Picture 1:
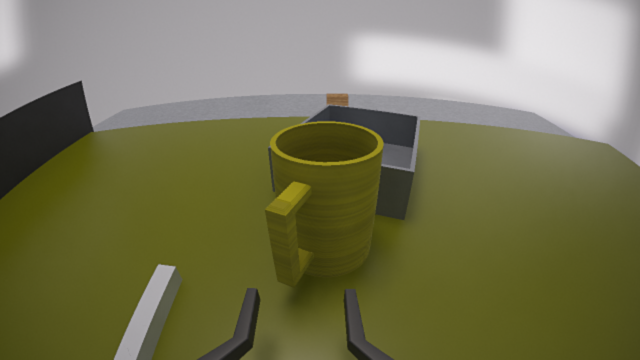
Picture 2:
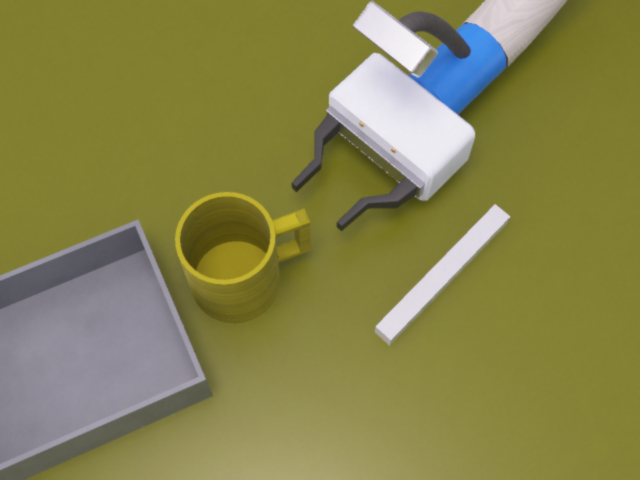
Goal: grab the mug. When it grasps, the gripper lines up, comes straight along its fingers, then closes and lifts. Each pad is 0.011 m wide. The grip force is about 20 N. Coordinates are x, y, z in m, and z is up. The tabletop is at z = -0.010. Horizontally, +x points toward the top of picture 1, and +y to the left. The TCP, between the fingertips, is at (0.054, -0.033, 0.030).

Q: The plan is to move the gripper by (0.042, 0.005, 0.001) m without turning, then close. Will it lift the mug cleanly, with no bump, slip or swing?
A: Yes.

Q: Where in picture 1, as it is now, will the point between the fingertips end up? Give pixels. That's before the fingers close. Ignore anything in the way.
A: (296, 239)

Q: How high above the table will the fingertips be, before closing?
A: 0.041 m

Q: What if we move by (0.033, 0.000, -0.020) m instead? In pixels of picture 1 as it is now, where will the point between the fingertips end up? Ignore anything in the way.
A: (305, 271)

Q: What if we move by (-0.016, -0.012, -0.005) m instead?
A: (323, 326)

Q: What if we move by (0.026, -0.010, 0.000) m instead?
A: (319, 259)

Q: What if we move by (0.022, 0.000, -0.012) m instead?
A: (304, 277)
